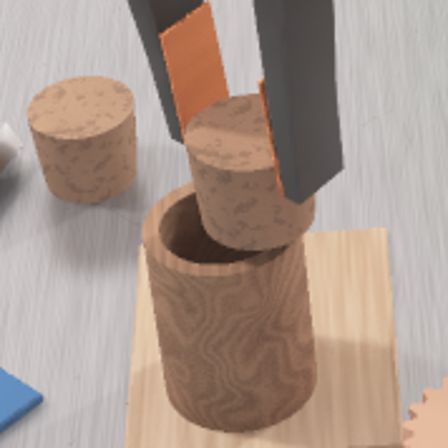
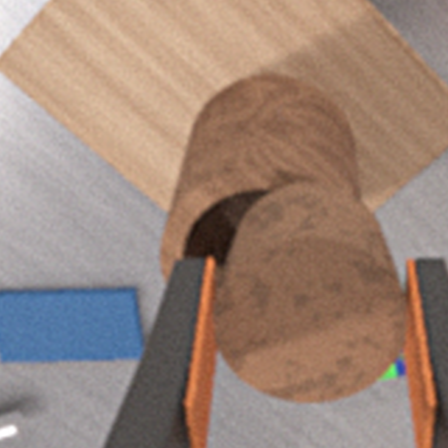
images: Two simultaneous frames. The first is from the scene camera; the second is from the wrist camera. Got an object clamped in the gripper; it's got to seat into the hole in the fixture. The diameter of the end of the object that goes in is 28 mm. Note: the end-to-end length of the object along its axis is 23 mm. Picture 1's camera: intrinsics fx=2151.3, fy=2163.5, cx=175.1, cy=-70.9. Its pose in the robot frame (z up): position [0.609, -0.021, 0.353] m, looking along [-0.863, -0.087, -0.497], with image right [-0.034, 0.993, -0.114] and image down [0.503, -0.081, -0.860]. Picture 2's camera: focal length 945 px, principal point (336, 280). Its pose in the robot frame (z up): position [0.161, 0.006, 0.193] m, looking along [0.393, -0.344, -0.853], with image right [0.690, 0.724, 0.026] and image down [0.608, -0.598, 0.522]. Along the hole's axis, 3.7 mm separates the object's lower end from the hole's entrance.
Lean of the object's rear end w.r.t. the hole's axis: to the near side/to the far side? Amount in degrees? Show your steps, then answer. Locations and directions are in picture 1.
If it were straight, the object would be seen about 52° from end-on
It's seen about 53° from end-on
Its rear end leans 53 - 52 = 1° to the far side, so its leading end points to the near side
Answer: 1° to the far side
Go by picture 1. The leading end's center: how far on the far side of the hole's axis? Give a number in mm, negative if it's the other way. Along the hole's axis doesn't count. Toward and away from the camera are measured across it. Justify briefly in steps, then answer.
Picture 1: leading end at (258, 215), hole at (221, 224)
Picture 2: leading end at (310, 251), hole at (264, 262)
Let g be the gap along the axis, d the offset away from picture 1's camera, and s the offset to the right in picture 1
s ≈ 8.7 mm
In picture 1 it looks 0.9 mm out along the axis: 0.79 g + 0.61 d - 0.01 s = 0.9
In picture 2 it looks -2.6 mm out along the axis: 0.51 g - 0.5 d - 0.7 s = -2.6
Solving: g = 3.7 mm, d = -3.2 mm
Answer: -3.2
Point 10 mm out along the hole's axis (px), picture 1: (216, 189)
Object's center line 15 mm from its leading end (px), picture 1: (253, 161)
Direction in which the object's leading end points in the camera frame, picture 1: [0.10, 0.87, 0.48]
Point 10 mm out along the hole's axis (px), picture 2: (261, 293)
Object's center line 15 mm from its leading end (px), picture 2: (310, 296)
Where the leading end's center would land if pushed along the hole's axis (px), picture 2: (310, 240)
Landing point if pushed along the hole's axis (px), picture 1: (260, 228)
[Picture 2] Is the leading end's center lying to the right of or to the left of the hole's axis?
Right
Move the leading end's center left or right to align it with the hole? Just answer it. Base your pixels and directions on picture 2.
Left
